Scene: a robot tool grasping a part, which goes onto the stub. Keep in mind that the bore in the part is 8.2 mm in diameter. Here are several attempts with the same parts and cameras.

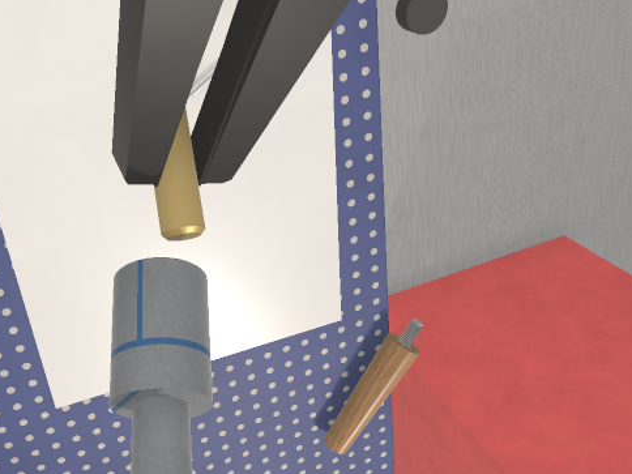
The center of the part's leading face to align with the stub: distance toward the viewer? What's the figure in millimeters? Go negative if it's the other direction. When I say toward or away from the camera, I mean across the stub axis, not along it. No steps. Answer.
1

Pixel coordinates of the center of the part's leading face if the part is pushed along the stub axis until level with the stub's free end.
[155, 242]

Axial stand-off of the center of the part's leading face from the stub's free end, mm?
6 mm

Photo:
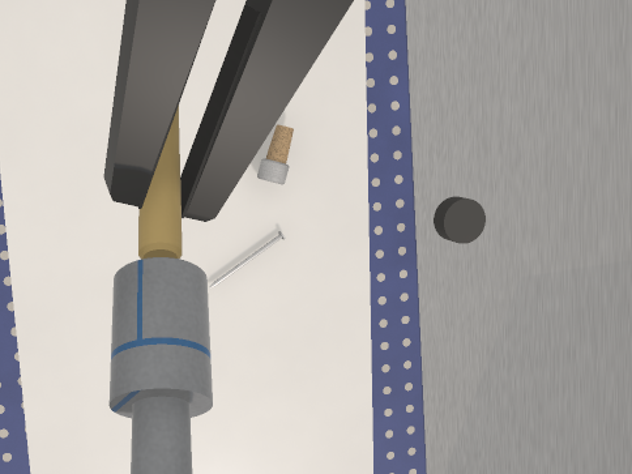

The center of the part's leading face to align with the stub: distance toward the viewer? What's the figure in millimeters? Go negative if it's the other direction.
0

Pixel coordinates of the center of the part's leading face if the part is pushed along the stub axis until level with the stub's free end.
[160, 257]

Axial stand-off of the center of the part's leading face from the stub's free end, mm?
4 mm

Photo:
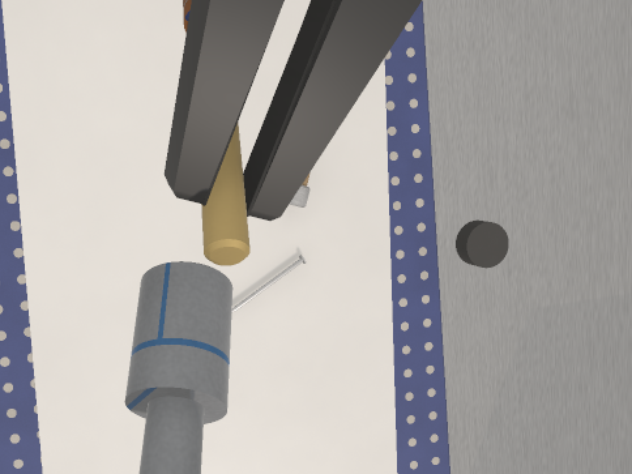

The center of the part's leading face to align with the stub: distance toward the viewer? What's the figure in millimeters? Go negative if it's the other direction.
7

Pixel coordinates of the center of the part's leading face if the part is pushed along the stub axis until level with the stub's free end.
[186, 280]

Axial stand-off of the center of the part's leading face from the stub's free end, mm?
1 mm
